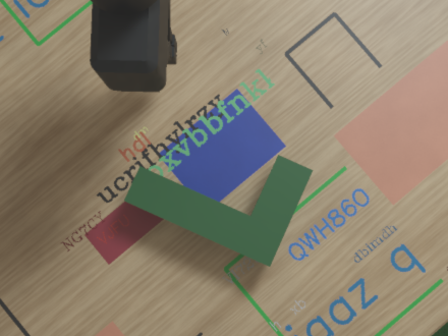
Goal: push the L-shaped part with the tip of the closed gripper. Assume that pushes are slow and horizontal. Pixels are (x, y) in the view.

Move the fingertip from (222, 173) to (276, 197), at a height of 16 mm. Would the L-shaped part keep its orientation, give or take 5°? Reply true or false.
false
